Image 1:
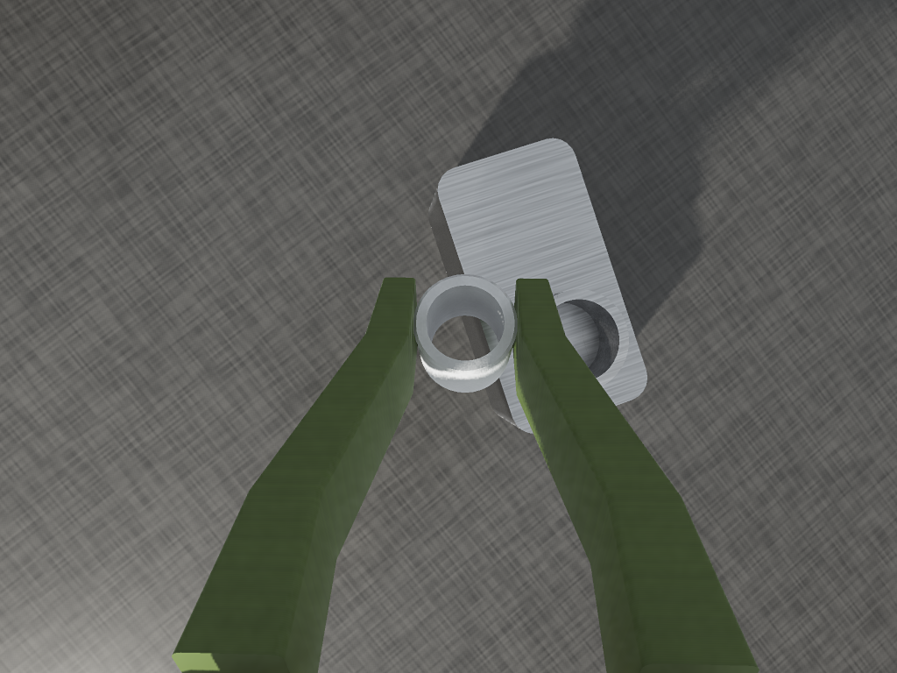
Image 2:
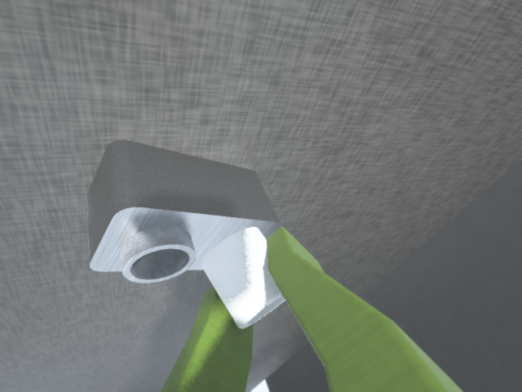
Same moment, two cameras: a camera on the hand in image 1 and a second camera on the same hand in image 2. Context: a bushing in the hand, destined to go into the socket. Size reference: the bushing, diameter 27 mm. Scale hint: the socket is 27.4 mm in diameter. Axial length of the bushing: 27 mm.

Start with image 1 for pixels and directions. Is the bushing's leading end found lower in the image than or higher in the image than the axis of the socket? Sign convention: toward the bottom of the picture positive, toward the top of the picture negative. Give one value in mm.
2

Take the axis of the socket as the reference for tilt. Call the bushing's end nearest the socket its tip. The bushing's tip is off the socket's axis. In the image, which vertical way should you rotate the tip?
Up

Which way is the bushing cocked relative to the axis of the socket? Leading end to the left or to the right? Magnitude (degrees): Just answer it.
7° right

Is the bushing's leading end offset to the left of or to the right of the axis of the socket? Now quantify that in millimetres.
41 mm left

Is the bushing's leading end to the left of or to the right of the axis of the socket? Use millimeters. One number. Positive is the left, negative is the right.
41
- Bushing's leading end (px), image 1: [465, 347]
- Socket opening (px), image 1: [579, 340]
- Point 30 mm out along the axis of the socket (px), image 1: [612, 340]
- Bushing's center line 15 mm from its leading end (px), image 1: [465, 334]
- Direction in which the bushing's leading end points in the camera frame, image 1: [0.02, 0.26, 0.97]
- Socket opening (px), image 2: [160, 264]
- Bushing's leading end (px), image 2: [231, 248]
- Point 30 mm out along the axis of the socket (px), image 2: [172, 327]
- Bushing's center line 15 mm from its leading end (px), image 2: [252, 279]
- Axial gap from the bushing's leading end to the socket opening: 17 mm
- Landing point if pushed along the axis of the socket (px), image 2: [220, 216]
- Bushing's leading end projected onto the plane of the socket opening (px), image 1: [458, 347]

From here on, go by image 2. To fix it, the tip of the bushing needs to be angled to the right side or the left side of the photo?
It needs to be angled to the right side.

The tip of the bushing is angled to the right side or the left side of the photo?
It is angled to the left side.
